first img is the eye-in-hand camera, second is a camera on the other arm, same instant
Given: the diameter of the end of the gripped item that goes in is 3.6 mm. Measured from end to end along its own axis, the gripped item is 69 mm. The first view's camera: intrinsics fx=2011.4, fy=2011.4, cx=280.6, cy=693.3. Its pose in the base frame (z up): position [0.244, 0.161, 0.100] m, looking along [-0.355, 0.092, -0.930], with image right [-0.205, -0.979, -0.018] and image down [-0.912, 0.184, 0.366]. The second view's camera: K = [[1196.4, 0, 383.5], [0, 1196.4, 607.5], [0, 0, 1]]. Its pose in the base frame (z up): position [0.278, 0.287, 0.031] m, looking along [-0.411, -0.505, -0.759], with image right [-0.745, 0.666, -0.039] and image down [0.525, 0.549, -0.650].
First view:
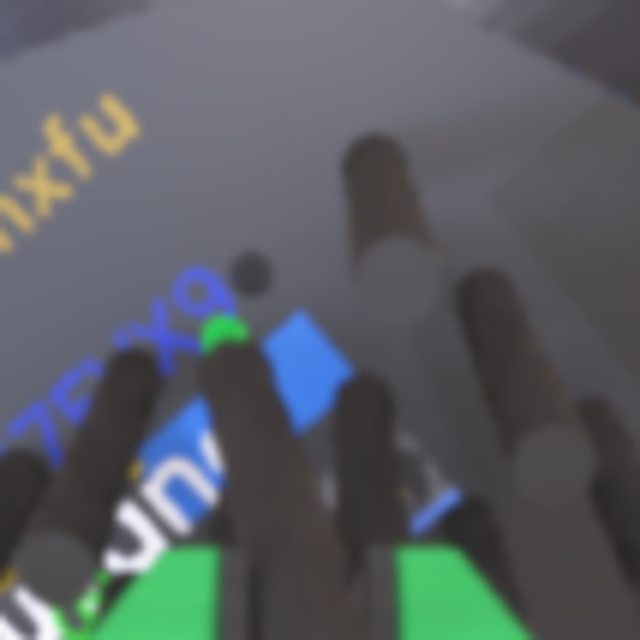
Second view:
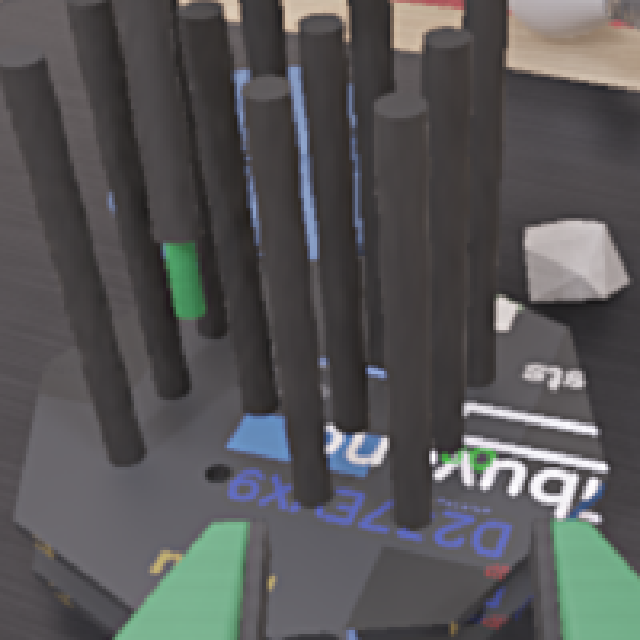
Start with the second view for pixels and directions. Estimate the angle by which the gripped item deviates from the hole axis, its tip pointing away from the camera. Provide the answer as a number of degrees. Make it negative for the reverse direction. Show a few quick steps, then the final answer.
Tip at [190, 312]
30 mm back along its center line: [150, 61]
If it were straight, that would be at [145, 77]
The difference has a component of 18.0 px away from the camera
At about 4.22 px/mm, that's 18.0 / 4.22 = 4.3 mm
Its back end leans asin(4.3 / 30) = 8° that way, so its tip points towards the camera
So: -8
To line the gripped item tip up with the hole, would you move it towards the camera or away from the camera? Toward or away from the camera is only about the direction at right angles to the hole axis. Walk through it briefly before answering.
Tip at [190, 312], hole at [218, 473]
Gap along the axis ≈ 28.5 mm
Pushed straight in, it lands at [222, 478]
Its miss has a component of 5.3 px towards the camera
Scale that way ≈ 4.7 px/mm
Offset = 5.3 / 4.7 = 1.1 mm
So: away
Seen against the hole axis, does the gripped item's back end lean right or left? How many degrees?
right, 2°
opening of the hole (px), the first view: [251, 274]
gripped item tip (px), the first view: [224, 338]
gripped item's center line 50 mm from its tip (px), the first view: [297, 578]
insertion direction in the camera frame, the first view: [0.02, -0.37, 0.93]
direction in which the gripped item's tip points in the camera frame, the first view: [-0.11, -0.43, 0.90]
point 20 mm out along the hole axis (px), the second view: [196, 362]
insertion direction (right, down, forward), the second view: [0.04, 0.65, 0.76]
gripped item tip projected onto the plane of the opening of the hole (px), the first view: [238, 275]
